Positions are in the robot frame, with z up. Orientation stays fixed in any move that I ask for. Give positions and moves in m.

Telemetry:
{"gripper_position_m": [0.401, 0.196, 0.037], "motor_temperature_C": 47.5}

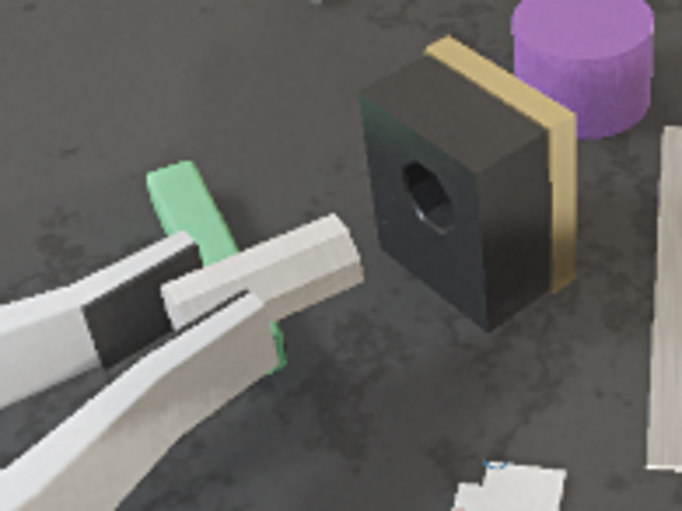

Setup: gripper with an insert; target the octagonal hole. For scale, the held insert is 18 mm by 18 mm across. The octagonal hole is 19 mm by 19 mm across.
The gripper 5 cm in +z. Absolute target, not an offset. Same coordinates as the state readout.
[0.401, 0.196, 0.087]
